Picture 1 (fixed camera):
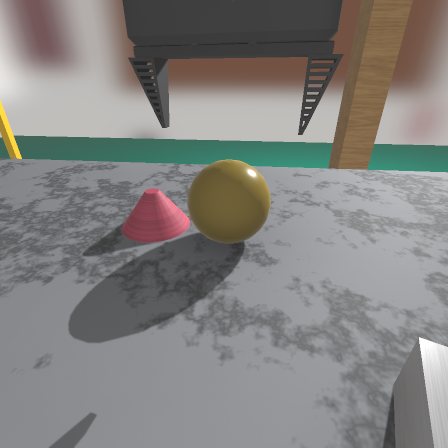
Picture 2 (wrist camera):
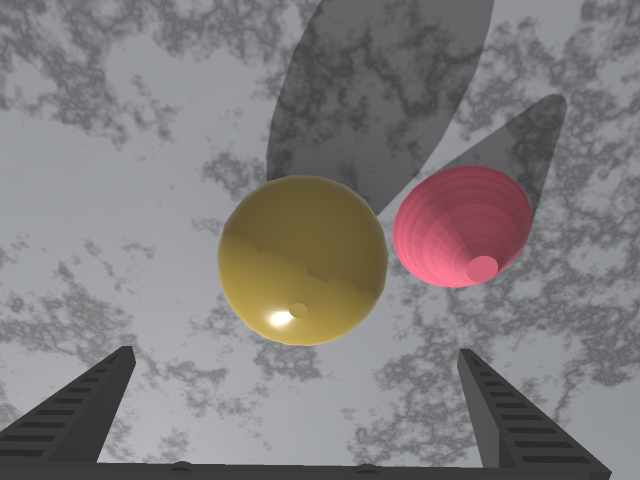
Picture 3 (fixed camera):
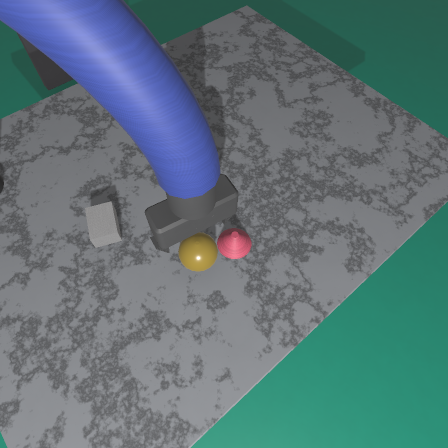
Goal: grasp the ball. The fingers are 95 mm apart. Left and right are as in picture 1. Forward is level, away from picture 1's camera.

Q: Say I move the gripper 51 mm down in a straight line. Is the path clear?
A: Yes
